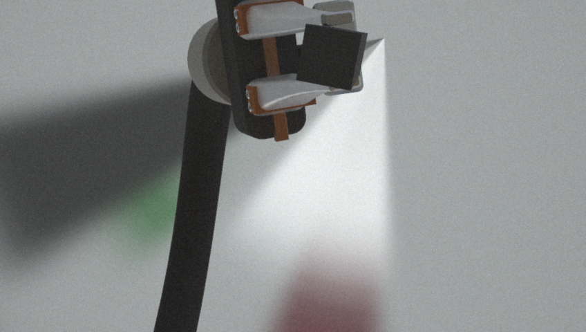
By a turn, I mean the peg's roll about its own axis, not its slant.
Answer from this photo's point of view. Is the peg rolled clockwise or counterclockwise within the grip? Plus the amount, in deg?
clockwise, 18°
